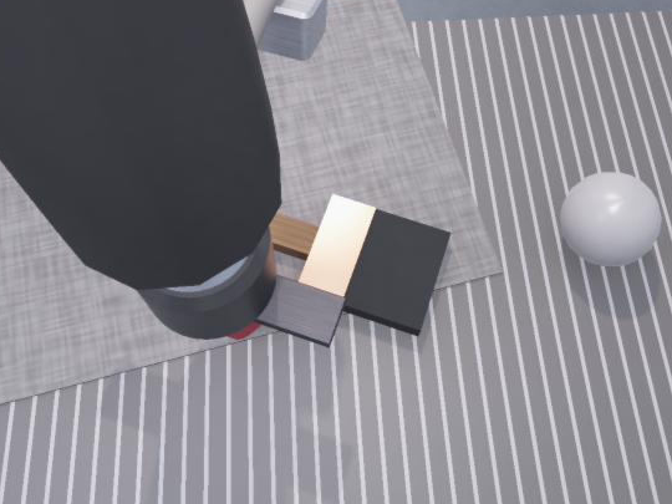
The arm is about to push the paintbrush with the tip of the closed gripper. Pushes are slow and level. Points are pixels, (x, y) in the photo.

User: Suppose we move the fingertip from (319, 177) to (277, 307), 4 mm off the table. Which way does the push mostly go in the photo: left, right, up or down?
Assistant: down

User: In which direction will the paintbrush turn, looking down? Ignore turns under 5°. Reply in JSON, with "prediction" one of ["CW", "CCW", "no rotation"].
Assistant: {"prediction": "CCW"}
